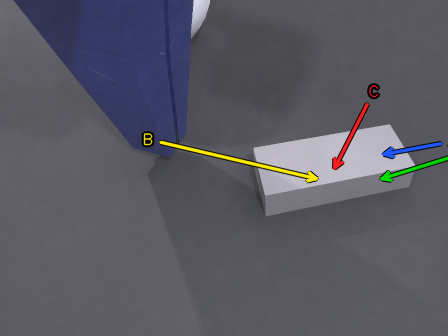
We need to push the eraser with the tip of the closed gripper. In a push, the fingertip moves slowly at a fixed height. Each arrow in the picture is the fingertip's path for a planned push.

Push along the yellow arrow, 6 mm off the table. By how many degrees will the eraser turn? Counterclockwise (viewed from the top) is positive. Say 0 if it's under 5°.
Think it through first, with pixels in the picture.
The push goes from (161, 142) to (316, 178).
In the picture, it goes mostly right.
The center of mass is at (331, 167).
The push's line passes below the center of mass.
Pushing right, below the center of mass, turns it counterclockwise.
Answer: 11
